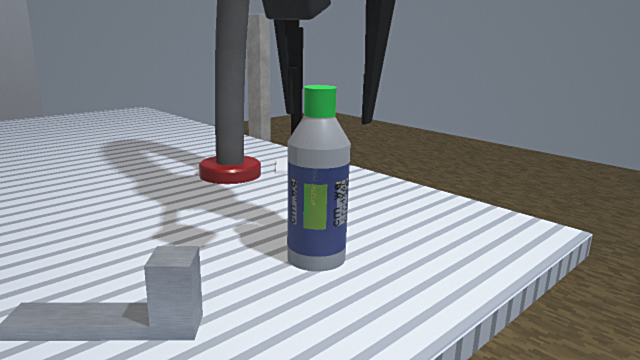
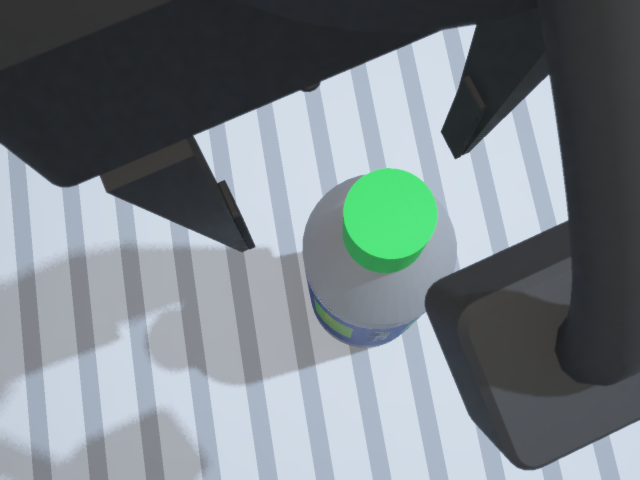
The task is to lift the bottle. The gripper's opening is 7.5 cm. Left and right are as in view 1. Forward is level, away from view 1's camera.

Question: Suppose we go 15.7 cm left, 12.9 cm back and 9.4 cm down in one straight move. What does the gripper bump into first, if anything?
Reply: The bottle
